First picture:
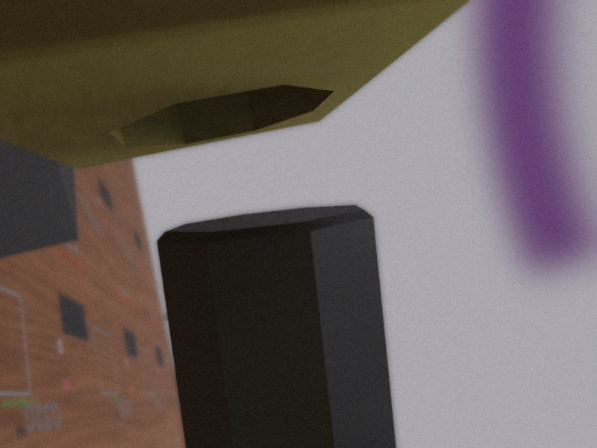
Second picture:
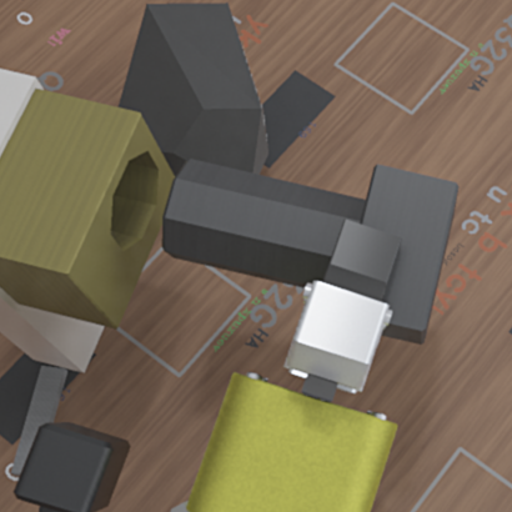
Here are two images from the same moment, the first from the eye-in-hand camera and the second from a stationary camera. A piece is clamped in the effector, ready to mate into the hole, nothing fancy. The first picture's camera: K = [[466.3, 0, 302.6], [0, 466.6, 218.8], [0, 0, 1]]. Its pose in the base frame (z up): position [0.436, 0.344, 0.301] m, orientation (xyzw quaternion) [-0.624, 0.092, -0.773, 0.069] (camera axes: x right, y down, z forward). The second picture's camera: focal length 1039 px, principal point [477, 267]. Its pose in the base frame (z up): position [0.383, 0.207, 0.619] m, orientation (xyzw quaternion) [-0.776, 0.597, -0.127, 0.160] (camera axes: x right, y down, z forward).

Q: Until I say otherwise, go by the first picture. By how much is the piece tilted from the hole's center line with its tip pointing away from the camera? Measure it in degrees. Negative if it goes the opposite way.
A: -3

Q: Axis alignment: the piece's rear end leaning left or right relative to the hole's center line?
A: Left

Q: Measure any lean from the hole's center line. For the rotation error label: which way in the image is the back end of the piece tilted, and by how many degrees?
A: Left, 6°

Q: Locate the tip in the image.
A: [267, 216]

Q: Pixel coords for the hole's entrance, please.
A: [224, 120]

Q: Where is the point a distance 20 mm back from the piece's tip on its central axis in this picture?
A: [281, 338]

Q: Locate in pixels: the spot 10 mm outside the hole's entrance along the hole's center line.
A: [239, 183]

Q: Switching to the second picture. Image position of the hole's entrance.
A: [135, 200]

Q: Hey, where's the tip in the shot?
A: [178, 208]

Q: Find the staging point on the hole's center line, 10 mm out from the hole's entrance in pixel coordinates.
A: [163, 207]

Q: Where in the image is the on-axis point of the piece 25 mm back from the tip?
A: [251, 225]

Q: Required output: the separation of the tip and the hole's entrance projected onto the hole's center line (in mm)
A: 16

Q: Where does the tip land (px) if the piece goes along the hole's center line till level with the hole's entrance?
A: [132, 196]

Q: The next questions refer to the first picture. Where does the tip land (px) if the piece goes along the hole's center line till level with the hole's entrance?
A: [244, 116]

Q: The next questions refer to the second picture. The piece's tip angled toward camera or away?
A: toward
